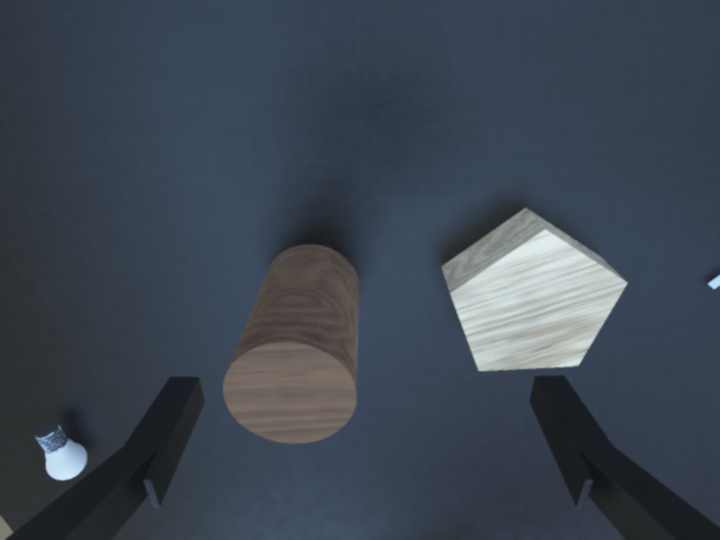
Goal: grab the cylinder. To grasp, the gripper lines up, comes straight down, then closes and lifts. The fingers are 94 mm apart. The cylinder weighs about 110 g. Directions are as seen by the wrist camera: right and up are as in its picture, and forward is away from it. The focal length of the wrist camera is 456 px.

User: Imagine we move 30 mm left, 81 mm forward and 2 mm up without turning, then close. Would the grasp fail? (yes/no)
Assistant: no

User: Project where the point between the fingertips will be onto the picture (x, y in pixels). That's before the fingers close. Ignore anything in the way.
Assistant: [300, 339]

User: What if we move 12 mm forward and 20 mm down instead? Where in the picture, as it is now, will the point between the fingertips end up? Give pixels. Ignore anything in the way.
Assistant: [365, 443]

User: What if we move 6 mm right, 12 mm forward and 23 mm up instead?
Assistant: [383, 304]
